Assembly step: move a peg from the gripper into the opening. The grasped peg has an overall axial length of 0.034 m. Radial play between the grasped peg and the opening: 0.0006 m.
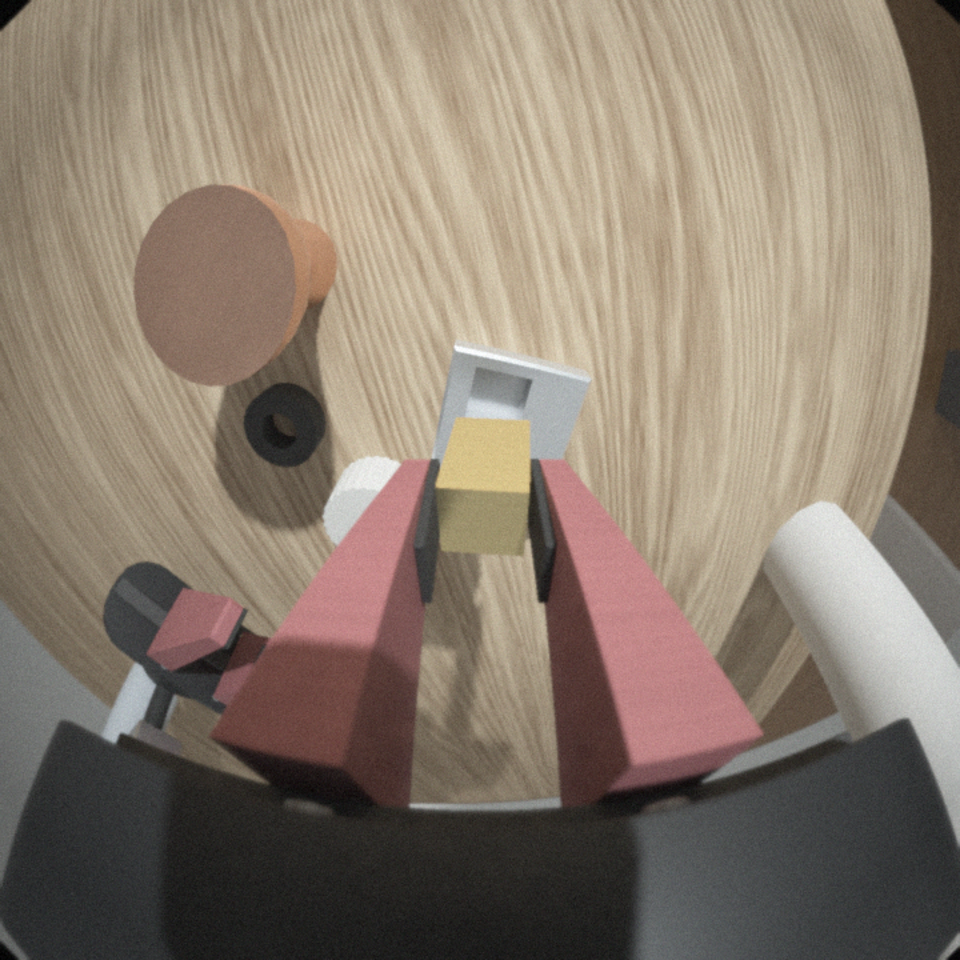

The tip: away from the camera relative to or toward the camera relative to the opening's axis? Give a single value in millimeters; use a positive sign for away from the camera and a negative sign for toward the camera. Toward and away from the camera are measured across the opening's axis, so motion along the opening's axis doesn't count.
-1
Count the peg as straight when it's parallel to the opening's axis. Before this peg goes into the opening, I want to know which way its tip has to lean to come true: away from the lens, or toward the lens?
Away from the lens
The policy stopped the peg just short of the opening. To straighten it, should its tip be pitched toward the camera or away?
Its tip should be pitched away from the camera.
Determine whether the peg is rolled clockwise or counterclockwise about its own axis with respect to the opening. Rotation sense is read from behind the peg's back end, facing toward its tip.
Counterclockwise
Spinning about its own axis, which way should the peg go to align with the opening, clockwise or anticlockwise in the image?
It should go clockwise.
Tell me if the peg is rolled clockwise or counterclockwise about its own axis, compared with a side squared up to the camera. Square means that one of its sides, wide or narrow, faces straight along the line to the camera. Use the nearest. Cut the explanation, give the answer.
Counterclockwise
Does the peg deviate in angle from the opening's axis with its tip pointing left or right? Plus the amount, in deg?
Right, 6°
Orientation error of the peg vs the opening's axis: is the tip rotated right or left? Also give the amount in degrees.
Right, 6°
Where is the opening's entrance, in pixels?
[497, 399]
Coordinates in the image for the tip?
[492, 449]
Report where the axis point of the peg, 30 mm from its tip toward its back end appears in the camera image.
[483, 514]
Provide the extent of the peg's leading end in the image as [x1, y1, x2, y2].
[456, 417, 530, 479]
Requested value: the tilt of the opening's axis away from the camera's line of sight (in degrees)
22°
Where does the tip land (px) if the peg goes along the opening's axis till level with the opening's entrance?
[490, 397]
